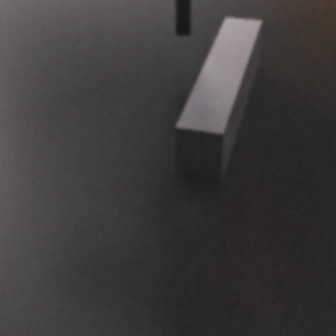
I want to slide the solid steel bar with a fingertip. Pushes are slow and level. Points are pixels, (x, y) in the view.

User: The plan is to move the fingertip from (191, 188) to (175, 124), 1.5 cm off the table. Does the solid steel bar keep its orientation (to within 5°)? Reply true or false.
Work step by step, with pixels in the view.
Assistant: In the view, it goes mostly up.
The center of mass is at (223, 90).
The push's line passes left of the center of mass.
Pushing up, left of the center of mass, turns it clockwise.
Answer: false
